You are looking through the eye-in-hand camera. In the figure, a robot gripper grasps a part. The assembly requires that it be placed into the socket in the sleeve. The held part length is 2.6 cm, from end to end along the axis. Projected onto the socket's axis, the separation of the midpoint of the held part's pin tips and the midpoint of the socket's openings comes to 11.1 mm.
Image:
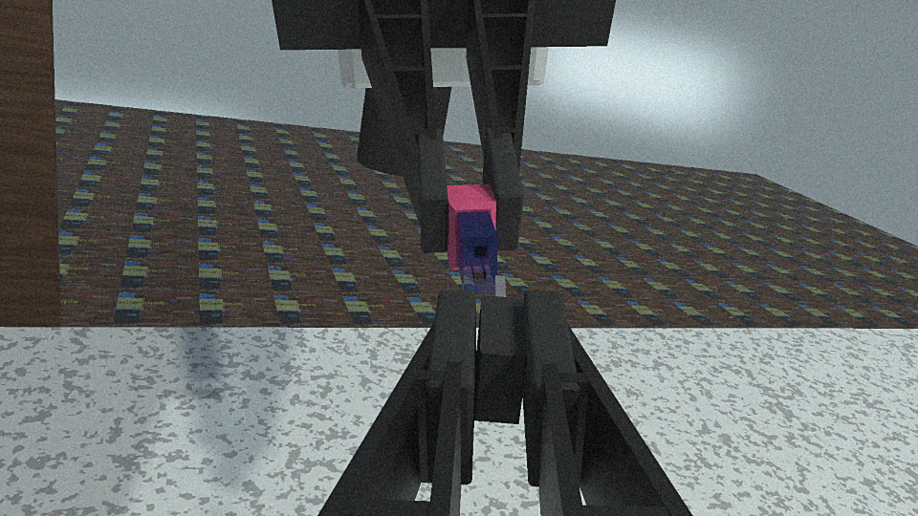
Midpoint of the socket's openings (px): (480, 265)
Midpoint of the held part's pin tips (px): (498, 294)
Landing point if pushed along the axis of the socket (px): (489, 264)
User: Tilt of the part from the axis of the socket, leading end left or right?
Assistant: Right
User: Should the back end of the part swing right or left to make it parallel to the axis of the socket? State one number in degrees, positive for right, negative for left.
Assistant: 7.3
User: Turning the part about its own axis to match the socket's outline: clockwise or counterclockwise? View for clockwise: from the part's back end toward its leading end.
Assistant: Counterclockwise
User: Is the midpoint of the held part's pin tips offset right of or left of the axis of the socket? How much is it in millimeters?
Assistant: 1.6 mm right
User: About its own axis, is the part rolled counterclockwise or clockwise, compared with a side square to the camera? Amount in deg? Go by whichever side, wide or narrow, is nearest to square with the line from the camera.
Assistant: 6.2° clockwise
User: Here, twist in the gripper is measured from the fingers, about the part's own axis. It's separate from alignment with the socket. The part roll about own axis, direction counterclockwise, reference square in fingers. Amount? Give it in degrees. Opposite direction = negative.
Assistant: -4.4
